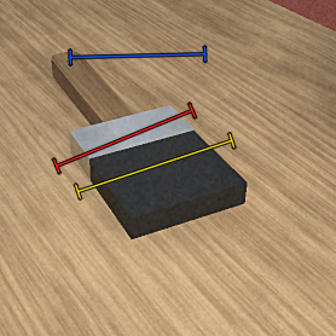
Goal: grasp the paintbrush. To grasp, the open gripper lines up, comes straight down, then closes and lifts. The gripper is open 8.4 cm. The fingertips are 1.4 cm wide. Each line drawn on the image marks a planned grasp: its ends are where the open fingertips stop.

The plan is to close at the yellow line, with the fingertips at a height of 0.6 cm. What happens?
It's held firmly, and lifts cleanly.
